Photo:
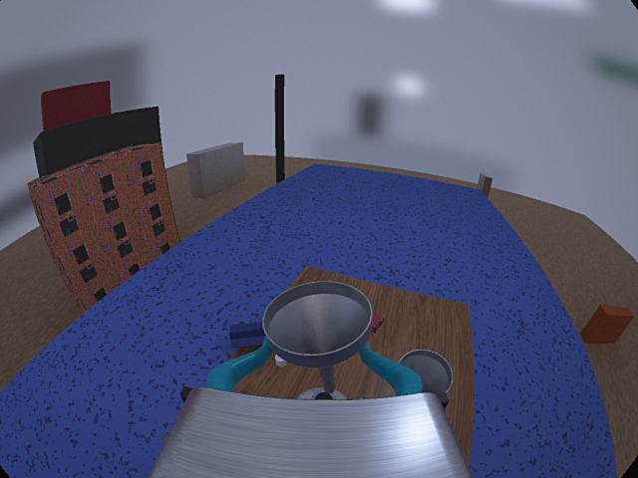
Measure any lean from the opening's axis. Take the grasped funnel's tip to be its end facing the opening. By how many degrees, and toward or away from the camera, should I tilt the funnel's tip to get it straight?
4 degrees, away from the camera.

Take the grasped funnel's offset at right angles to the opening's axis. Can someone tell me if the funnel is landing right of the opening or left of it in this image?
It's landing right of it.

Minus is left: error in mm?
3.2 mm

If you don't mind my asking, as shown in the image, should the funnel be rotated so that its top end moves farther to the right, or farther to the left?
Its top end should move 9° farther to the right.

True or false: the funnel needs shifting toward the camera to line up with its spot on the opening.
True

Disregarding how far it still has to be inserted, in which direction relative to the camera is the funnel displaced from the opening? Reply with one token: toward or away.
away
